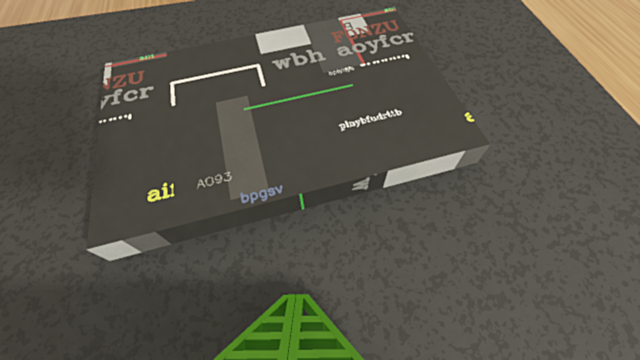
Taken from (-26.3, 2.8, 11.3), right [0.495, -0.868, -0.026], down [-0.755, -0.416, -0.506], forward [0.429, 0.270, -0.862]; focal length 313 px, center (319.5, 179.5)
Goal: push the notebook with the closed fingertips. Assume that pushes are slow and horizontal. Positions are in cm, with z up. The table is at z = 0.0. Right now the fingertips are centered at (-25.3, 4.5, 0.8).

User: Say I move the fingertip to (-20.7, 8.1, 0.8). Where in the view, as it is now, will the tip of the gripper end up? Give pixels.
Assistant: (281, 152)

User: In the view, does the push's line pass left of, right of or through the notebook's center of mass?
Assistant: Through it

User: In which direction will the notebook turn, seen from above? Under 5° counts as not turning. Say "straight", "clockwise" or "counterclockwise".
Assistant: straight
